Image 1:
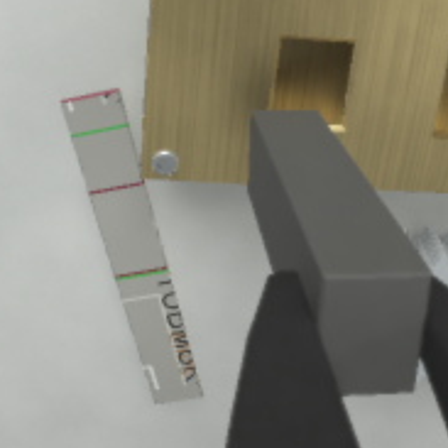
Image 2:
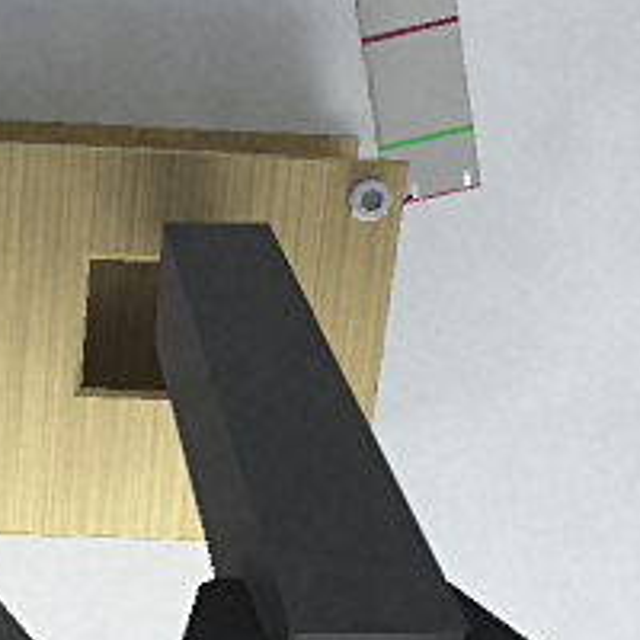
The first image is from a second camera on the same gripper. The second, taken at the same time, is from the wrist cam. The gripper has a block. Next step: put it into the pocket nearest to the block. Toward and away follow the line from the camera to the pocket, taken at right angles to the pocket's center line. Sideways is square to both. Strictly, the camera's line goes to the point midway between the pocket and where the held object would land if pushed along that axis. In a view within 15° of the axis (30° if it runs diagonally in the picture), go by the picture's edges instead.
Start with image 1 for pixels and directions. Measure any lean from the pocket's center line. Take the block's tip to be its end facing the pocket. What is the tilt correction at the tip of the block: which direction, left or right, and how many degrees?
Right, 5°
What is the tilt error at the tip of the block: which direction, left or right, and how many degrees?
Left, 5°
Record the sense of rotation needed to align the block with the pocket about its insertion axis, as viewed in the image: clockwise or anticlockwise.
clockwise
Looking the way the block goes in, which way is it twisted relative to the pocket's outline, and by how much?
Counterclockwise, 3°
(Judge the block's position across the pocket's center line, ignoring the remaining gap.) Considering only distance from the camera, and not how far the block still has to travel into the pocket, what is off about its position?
It is too far from the camera
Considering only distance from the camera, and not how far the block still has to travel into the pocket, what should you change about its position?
Move it closer to the camera
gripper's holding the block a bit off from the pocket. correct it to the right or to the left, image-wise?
to the right
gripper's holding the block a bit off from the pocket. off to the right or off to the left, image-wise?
to the left
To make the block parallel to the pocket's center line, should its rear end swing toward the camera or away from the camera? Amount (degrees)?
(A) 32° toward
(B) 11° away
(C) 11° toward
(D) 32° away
B
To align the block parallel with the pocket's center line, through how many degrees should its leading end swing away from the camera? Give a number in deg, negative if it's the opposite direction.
-11
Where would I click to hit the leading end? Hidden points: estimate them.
[282, 150]
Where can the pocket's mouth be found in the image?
[313, 84]
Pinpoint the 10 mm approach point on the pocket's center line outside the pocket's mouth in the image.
[320, 103]
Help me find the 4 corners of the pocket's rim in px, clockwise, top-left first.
[281, 39], [356, 44], [342, 127], [270, 123]
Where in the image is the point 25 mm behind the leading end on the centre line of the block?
[301, 190]
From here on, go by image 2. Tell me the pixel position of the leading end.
[209, 281]
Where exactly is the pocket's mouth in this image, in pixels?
[141, 328]
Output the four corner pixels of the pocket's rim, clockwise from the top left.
[90, 259], [202, 264], [189, 395], [80, 390]
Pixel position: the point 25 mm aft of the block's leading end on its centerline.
[242, 371]
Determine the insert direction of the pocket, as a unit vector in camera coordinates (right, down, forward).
[-0.03, -0.28, 0.96]
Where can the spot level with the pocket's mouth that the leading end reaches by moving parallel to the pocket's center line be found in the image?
[195, 261]
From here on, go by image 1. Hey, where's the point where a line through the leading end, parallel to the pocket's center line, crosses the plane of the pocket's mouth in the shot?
[275, 125]
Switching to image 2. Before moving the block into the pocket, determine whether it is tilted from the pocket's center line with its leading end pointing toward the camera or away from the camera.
toward
